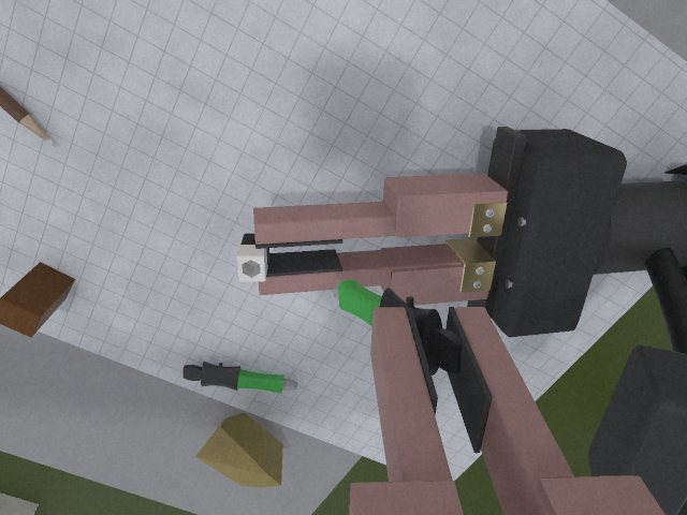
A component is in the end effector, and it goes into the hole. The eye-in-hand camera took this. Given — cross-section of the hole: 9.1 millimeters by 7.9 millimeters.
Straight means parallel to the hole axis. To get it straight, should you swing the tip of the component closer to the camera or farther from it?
closer
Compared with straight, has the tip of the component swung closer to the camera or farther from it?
farther
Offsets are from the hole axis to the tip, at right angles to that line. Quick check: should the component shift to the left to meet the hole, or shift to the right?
It should shift to the left.
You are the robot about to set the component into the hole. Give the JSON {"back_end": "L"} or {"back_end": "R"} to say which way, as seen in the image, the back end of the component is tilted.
{"back_end": "R"}
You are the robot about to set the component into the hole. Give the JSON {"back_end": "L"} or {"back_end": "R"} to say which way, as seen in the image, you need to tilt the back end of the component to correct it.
{"back_end": "L"}
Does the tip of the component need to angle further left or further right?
Further right
